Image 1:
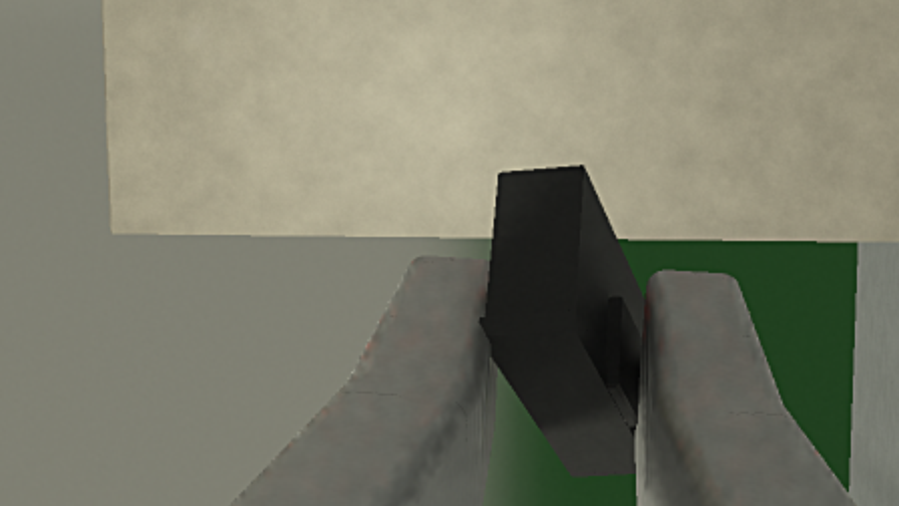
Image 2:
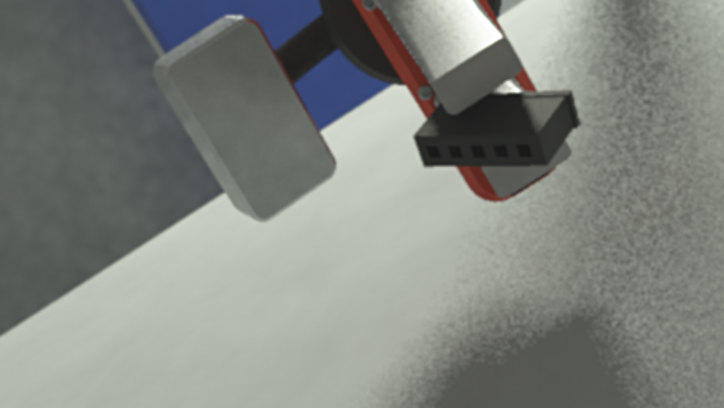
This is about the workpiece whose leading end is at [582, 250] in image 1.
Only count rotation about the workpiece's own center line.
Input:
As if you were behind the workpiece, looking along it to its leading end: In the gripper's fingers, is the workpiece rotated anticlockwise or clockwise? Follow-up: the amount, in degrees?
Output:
15.8° anticlockwise

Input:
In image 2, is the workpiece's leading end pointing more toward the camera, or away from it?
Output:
toward
